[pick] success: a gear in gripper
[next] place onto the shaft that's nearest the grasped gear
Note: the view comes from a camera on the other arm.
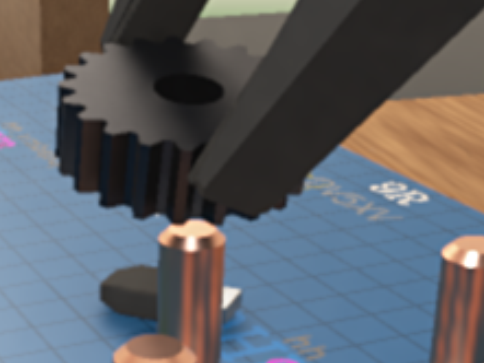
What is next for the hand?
Tilt the gear's tail end 5° to the left and 11° away from the viewer, pivoting on its leading end. Move the gear 1.6 mm to the right and 1.4 mm toward the viewer. Then slide it straight on.
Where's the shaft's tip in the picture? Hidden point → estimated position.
[192, 228]
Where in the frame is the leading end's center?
[180, 160]
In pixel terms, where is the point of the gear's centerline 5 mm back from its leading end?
[184, 121]
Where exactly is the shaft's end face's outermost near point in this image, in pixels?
[192, 237]
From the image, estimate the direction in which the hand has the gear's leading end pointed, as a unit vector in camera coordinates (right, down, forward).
[-0.02, 0.82, 0.58]
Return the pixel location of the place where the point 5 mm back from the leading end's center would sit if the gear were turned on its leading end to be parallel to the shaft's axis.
[181, 117]
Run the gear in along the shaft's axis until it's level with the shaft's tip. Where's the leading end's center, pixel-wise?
[178, 224]
